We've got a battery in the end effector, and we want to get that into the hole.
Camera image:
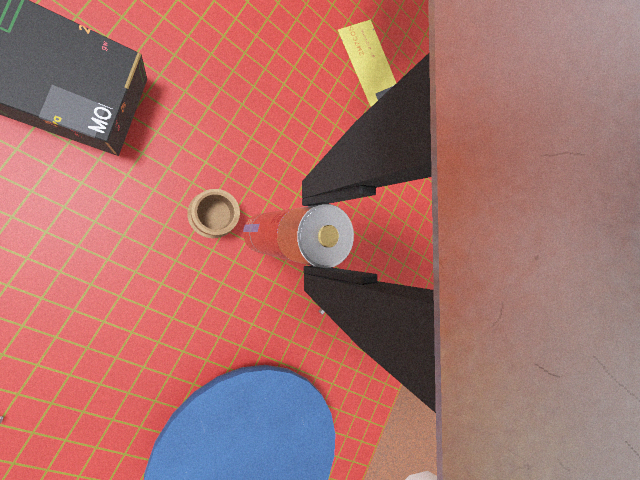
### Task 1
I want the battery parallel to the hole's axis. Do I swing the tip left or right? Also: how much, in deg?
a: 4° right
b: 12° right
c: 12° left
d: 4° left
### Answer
a
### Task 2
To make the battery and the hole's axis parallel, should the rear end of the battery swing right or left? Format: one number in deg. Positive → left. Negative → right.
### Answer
4
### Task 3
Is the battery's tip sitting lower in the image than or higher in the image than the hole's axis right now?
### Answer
Lower
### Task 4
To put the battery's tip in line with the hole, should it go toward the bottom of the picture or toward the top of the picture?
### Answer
Up
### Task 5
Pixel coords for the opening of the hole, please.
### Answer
x=216, y=211
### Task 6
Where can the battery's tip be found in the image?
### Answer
x=262, y=233
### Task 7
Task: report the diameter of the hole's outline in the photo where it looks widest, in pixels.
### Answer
38
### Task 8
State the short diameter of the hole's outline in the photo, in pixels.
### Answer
35
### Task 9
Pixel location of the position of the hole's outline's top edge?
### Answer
x=216, y=194
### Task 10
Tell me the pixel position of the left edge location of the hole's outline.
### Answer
x=197, y=211
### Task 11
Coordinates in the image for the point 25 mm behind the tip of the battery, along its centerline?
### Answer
x=279, y=234
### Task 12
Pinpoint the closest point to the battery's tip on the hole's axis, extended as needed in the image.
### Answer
x=222, y=206
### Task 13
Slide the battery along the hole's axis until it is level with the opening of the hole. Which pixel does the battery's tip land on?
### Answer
x=250, y=234
